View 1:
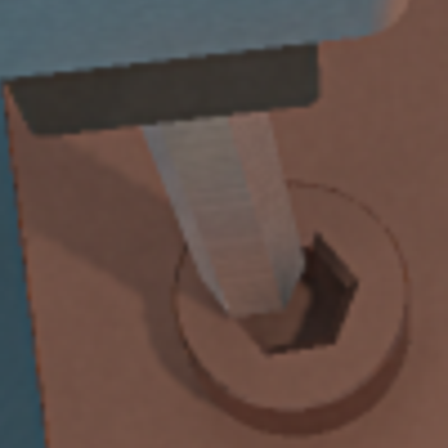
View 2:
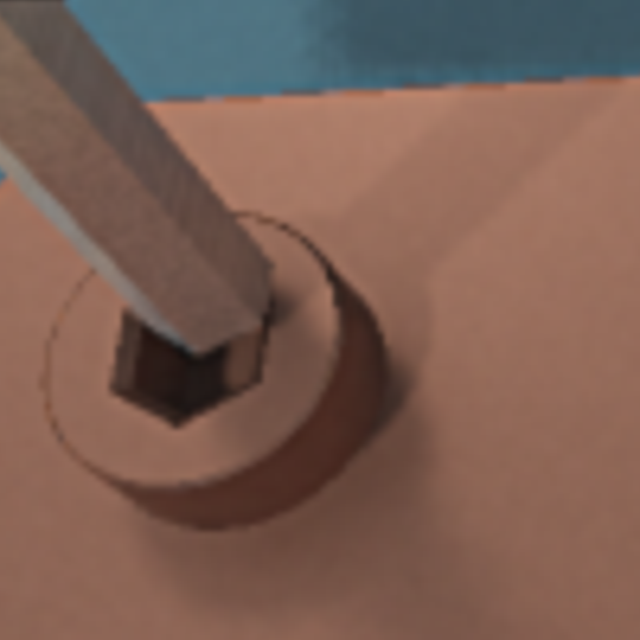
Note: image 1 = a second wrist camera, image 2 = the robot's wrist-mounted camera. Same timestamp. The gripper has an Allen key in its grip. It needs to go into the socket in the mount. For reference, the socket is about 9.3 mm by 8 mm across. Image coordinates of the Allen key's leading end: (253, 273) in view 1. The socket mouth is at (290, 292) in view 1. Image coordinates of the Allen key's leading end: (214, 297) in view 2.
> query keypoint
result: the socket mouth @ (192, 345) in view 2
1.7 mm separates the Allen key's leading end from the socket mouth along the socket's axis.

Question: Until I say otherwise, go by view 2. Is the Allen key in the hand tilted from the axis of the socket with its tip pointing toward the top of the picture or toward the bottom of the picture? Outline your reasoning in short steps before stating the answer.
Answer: Tip at (214, 297)
30 mm back along its center line: (56, 117)
If it were straight, that would be at (36, 131)
The difference has a component of 15.1 px toward the top of the picture
At about 16.36 px/mm, that's 15.1 / 16.36 = 0.9 mm
Its back end leans asin(0.9 / 30) = 2° that way, so its tip points toward the bottom of the picture
Answer: Down
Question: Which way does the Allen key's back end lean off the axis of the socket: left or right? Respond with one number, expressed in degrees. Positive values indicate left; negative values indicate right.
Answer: -2
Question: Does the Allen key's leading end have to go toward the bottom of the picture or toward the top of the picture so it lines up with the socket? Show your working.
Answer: Tip at (214, 297), socket at (192, 345)
Gap along the axis ≈ 1.7 mm
Pushed straight in, it lands at (223, 305)
Its miss has a component of 41.5 px toward the top of the picture
Scale that way ≈ 14.63 px/mm
Offset = 41.5 / 14.63 = 2.8 mm
Answer: Down
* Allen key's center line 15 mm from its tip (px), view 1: (233, 208)
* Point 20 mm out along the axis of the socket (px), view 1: (276, 214)
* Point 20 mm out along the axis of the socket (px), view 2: (76, 244)
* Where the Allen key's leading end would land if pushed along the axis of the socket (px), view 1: (255, 279)
